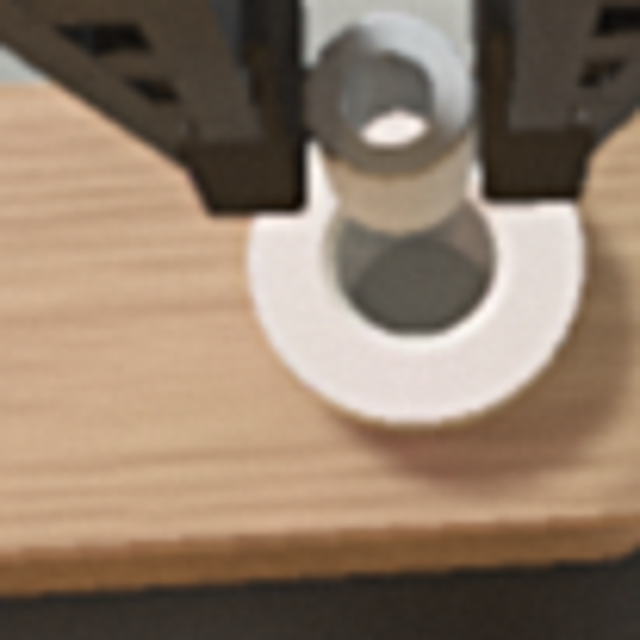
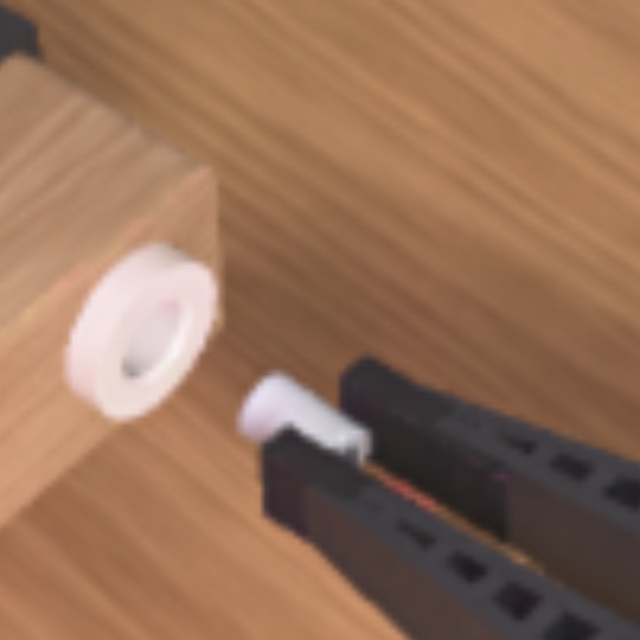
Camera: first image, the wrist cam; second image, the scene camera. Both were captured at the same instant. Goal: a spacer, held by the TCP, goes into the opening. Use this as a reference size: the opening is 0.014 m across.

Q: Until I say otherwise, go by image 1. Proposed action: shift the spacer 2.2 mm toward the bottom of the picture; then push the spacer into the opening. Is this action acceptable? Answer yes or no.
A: No. Tilt the spacer's rear end 2 deg toward the top of the picture, pivoting on its tip. Then make that move, and push it straight in.
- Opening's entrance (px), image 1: (416, 255)
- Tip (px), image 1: (399, 157)
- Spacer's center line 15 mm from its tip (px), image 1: (389, 104)
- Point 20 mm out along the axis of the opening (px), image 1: (409, 196)
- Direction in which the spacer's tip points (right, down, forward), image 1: [-0.06, 0.20, 0.98]
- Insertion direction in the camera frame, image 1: [-0.07, 0.24, 0.97]
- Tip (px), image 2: (263, 405)
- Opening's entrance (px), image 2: (157, 342)
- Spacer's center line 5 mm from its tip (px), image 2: (287, 421)
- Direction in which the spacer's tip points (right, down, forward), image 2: [-0.73, -0.51, 0.45]
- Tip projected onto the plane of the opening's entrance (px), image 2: (153, 334)
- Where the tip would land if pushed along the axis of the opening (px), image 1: (408, 229)
